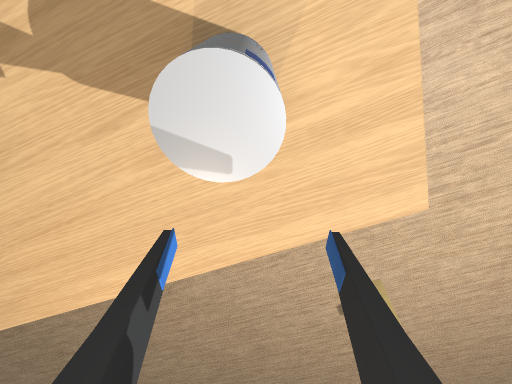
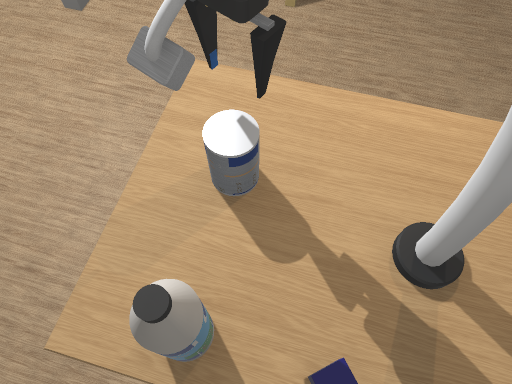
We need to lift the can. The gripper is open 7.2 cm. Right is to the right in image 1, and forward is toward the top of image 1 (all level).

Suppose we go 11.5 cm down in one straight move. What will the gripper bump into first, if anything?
The can
